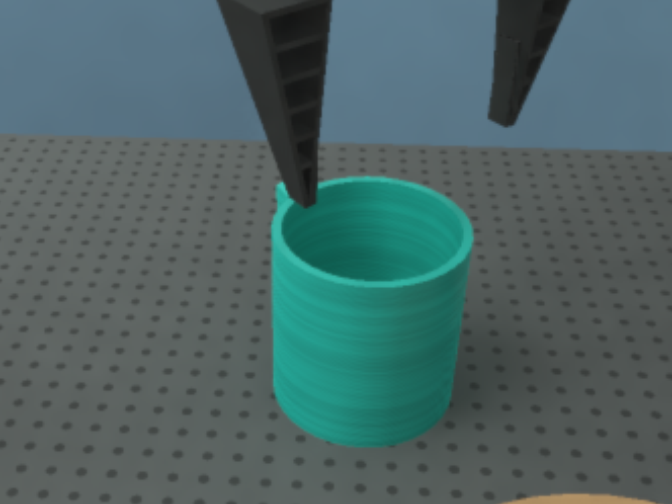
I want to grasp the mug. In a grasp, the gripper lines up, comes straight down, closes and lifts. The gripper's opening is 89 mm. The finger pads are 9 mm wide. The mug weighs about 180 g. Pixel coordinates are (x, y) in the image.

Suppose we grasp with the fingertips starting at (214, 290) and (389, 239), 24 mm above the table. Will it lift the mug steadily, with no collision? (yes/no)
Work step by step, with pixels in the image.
Way in: clear.
The fingers overlap it by 43 mm from their tips.
Width at the pads: 11 mm
Once gripped, the pads press on it head-on.
Weight: about 180 g
Center of mass: (357, 313), 51 mm horizontally from the middle of where it's gripped
The pads can hold that.
Answer: yes
